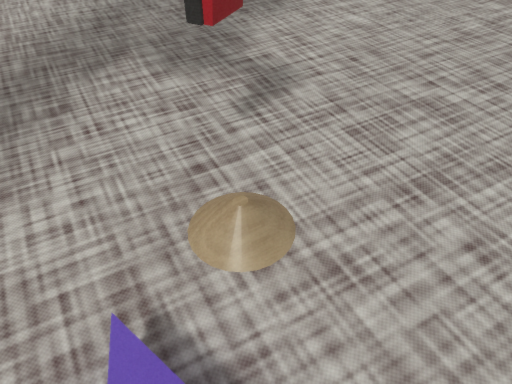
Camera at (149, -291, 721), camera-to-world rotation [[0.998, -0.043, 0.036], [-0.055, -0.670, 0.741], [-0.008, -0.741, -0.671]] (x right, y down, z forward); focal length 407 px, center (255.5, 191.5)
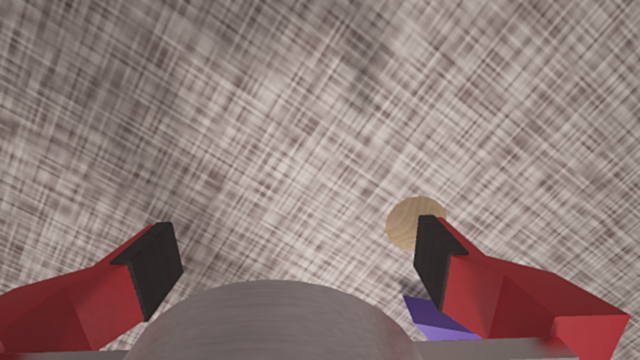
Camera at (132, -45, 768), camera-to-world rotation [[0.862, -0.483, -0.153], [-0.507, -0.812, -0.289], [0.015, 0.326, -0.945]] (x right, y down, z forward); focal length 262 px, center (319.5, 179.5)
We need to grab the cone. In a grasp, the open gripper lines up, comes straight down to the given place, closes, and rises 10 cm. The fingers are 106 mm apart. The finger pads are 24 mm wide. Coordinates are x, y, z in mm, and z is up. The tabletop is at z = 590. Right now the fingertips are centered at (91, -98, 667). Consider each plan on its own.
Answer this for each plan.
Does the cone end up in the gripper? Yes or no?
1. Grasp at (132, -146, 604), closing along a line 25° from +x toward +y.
No
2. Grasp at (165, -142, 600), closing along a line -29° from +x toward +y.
No
